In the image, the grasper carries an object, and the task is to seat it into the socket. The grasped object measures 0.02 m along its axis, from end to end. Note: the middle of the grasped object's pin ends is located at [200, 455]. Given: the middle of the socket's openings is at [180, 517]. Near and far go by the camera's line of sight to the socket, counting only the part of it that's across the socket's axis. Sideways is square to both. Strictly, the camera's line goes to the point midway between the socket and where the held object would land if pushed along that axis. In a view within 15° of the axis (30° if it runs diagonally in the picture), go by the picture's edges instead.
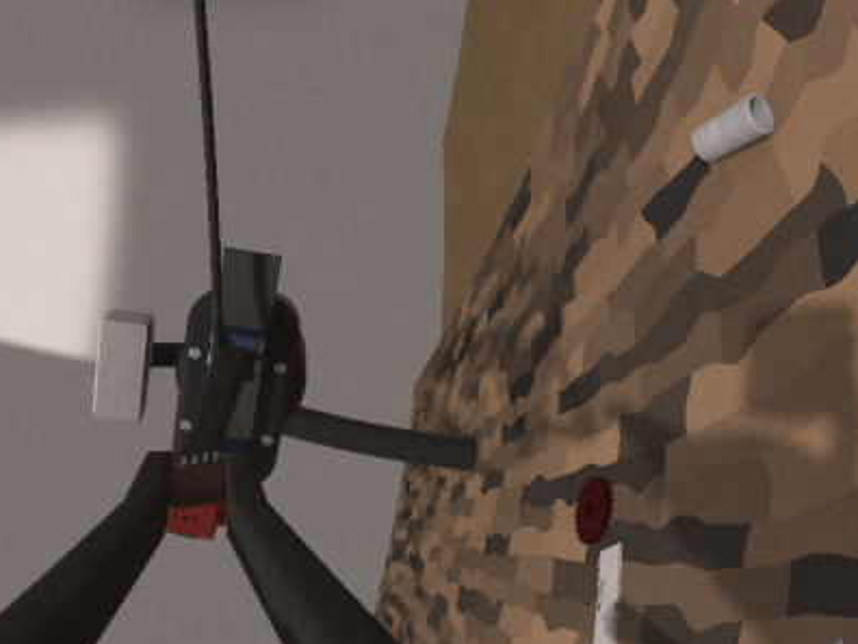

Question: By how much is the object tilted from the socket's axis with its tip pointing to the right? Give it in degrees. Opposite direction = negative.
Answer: -10
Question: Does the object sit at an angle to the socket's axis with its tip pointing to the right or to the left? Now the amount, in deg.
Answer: Left, 10 deg
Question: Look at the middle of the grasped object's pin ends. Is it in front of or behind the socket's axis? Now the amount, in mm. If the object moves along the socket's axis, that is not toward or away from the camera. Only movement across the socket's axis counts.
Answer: In front, 20.8 mm
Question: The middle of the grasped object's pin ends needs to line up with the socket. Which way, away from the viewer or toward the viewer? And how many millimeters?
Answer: Away, 20.8 mm
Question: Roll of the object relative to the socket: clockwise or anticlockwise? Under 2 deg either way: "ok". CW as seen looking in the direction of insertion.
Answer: Anticlockwise
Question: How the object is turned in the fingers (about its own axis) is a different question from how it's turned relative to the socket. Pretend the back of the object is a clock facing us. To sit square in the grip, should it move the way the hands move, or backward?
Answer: It should move the way the hands move, 12°.
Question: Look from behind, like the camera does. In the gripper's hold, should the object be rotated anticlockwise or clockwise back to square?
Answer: It should be rotated clockwise by 12 degrees.
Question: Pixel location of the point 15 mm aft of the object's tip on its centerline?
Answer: [198, 487]
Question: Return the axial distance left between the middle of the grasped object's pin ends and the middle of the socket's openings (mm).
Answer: 2.1 mm
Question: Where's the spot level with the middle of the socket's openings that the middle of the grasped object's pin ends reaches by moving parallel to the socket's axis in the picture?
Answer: [201, 451]
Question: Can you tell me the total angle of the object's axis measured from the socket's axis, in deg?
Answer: 10 deg
